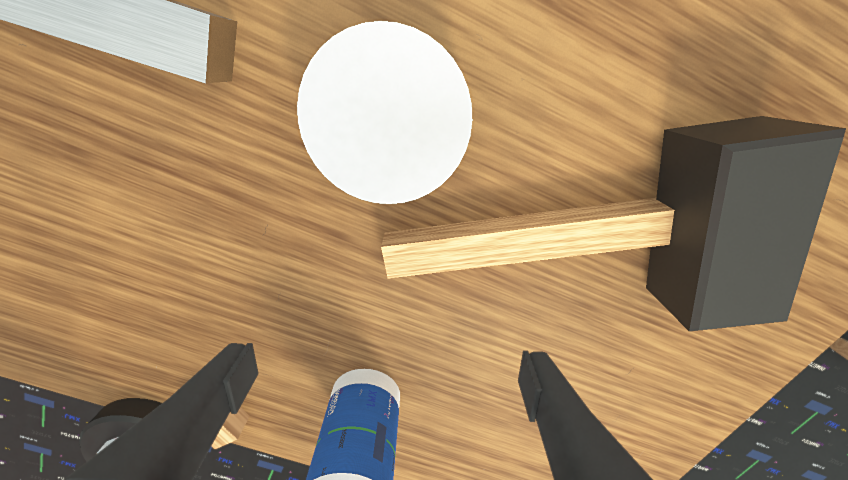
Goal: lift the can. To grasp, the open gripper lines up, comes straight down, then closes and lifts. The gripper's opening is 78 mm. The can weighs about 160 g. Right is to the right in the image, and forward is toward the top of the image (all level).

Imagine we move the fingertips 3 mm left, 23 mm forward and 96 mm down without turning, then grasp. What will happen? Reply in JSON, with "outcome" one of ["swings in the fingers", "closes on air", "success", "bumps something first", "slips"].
{"outcome": "closes on air"}

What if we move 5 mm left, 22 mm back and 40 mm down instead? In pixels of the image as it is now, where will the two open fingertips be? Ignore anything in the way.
[292, 331] and [480, 336]

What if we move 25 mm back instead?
[271, 418] and [512, 424]

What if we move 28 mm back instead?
[272, 425] and [510, 431]

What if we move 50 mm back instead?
[282, 470] and [504, 475]

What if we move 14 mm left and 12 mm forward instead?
[199, 323] and [475, 331]

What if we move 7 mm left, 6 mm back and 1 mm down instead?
[239, 372] and [495, 379]

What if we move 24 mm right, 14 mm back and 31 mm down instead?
[357, 331] and [560, 336]

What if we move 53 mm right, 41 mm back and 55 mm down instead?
[432, 344] and [598, 349]
